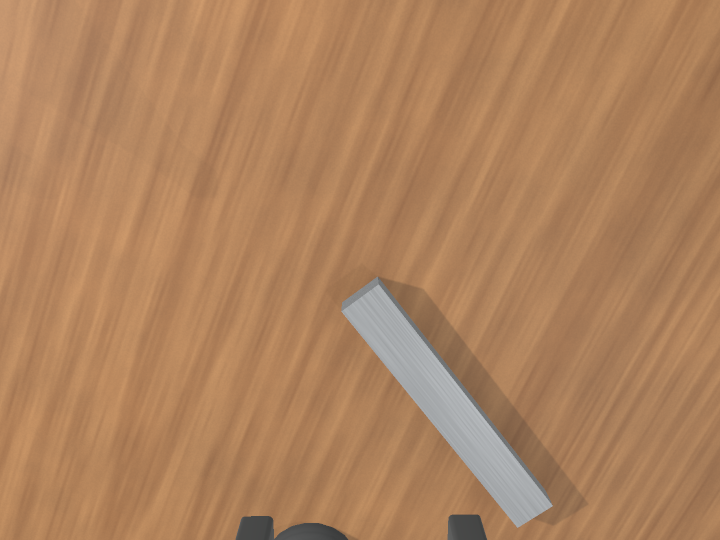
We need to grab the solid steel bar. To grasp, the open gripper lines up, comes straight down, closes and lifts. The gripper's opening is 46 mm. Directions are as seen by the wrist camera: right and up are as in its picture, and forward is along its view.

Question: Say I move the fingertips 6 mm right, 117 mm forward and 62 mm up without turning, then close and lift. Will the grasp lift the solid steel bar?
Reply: No

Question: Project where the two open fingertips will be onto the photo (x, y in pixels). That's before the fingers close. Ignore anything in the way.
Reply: (322, 286) and (422, 285)
